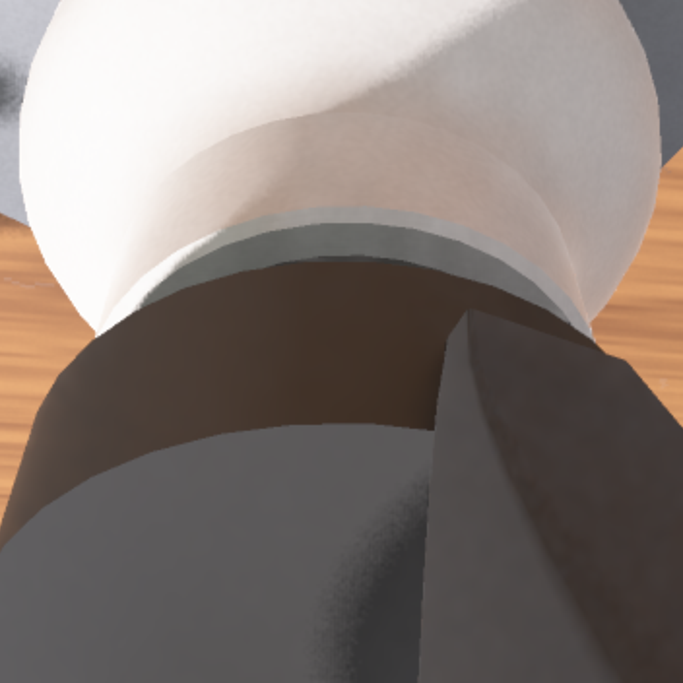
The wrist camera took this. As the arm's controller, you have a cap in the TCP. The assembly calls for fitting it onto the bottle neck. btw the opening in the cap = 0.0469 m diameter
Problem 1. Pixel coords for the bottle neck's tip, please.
(345, 424)
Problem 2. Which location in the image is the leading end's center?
(344, 498)
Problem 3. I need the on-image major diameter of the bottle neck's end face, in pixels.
502 px
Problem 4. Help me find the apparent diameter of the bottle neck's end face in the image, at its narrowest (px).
360 px
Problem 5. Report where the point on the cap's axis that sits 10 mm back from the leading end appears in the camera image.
(342, 613)
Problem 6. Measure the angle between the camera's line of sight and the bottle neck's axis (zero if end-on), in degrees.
47 deg
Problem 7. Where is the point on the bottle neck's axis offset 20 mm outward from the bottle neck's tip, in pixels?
(348, 638)
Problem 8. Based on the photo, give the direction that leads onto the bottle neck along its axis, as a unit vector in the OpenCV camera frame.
[-0.02, -0.50, 0.87]
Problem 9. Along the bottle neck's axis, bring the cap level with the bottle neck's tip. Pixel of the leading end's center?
(343, 427)
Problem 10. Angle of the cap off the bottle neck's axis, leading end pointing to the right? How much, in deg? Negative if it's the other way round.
1
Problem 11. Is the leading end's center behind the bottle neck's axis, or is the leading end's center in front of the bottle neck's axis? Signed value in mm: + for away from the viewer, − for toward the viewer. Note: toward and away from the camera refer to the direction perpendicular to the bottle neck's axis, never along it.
0
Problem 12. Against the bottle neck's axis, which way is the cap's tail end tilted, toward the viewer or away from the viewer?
away
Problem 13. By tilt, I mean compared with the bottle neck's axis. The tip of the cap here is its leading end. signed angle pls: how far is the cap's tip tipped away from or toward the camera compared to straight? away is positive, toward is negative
-2°
